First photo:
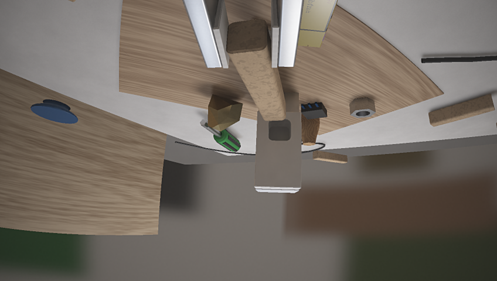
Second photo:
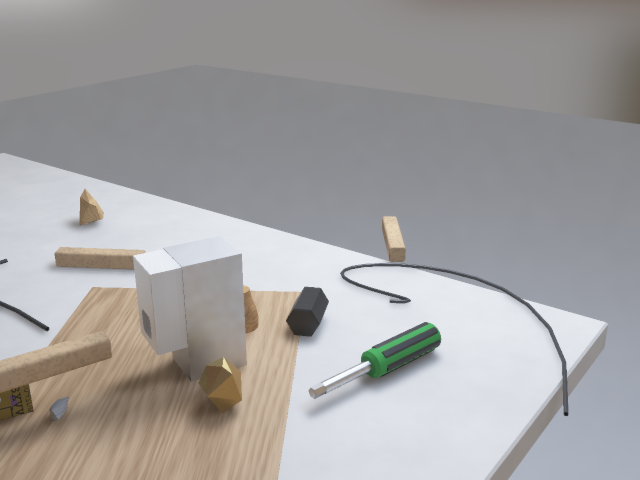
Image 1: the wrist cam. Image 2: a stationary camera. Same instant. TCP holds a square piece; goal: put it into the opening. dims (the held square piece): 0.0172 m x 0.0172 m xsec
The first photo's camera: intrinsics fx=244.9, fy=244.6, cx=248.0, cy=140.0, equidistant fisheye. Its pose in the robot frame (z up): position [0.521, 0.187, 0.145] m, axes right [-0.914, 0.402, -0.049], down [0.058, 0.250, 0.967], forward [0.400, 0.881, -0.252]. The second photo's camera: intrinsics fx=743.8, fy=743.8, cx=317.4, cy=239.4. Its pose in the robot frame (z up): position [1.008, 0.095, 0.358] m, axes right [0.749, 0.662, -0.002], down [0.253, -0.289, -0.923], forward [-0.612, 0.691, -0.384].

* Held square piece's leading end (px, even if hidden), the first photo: x=274, y=110
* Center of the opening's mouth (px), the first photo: x=279, y=129
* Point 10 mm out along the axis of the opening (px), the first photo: x=279, y=126
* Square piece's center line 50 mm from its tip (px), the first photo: x=263, y=79
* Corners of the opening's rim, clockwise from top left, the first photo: x=268, y=118, x=290, y=119, x=290, y=141, x=268, y=140
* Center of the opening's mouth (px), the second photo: x=146, y=324
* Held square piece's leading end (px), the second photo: x=107, y=344
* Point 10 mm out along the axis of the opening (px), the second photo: x=133, y=327
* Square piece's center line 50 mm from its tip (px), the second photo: x=38, y=364
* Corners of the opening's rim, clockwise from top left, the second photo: x=141, y=307, x=149, y=318, x=152, y=341, x=143, y=329
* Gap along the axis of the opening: 32 mm
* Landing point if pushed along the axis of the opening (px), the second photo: x=149, y=332
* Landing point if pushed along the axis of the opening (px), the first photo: x=274, y=123
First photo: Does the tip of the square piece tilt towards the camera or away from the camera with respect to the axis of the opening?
Away
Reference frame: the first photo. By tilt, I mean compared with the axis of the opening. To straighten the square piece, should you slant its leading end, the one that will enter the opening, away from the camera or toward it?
toward
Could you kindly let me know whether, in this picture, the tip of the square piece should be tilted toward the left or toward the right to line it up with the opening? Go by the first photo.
The tip should be tilted toward the left.
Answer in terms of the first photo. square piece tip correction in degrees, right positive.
-7
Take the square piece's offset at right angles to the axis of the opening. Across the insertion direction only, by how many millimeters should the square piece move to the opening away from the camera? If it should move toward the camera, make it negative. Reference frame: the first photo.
-5 mm
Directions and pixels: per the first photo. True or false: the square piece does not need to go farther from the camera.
True
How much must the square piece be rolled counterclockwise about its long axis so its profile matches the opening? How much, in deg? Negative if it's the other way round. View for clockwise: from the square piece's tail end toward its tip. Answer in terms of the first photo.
-1
